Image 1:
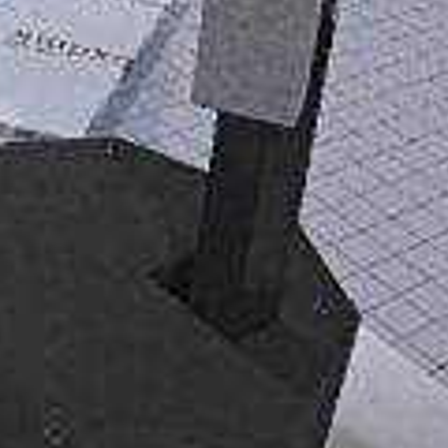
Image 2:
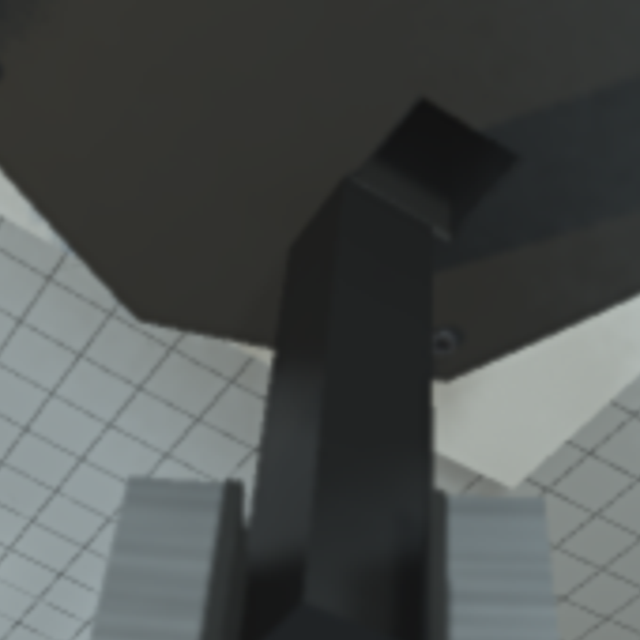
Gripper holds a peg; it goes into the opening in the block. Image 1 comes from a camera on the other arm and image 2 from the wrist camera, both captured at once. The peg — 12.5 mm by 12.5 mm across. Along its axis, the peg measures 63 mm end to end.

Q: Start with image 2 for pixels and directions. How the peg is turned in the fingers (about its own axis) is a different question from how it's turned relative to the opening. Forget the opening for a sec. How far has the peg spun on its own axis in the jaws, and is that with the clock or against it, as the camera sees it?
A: 31 degrees with the clock
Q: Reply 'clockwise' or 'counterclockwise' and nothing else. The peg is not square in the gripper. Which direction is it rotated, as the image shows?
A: clockwise
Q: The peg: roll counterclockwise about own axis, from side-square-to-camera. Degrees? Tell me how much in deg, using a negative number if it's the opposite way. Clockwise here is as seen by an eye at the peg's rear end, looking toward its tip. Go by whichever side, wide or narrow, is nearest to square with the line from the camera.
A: -29
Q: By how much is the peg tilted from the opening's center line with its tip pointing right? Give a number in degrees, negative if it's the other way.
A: -1
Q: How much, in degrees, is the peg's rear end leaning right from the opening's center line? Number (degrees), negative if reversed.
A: 1
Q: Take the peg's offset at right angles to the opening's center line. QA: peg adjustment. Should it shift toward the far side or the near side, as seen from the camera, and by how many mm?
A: Near side, 10.1 mm
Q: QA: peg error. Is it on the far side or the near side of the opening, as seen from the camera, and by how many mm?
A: Far side, 10.1 mm
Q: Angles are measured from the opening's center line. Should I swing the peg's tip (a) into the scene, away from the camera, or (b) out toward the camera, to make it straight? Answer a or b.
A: b
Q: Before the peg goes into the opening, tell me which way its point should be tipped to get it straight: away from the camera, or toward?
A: Toward
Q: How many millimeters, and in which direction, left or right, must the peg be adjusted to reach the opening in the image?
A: 8.3 mm, right
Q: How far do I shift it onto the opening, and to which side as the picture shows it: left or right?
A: 8.3 mm to the right
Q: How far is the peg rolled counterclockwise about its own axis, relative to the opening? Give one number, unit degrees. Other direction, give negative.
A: 1
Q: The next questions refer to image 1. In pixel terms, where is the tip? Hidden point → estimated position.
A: (233, 316)
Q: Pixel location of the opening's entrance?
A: (196, 279)
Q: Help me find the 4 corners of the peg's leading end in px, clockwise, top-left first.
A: (187, 311), (233, 289), (279, 321), (232, 344)
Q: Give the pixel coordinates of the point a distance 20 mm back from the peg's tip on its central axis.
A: (248, 229)
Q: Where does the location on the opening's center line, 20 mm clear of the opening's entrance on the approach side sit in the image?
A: (211, 195)
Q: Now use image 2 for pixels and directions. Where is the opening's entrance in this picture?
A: (436, 171)
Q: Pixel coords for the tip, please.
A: (360, 236)
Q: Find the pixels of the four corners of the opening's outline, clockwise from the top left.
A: (422, 99), (519, 160), (449, 237), (354, 181)
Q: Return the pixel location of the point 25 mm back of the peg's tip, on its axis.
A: (350, 372)
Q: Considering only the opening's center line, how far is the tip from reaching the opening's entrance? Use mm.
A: 0.4 mm
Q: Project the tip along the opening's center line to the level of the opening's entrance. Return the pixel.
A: (360, 234)
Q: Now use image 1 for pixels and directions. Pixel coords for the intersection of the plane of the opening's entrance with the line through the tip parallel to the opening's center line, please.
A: (232, 318)
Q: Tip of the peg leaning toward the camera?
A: Yes
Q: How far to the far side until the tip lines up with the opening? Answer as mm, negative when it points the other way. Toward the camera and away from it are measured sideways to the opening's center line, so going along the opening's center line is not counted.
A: 9.9
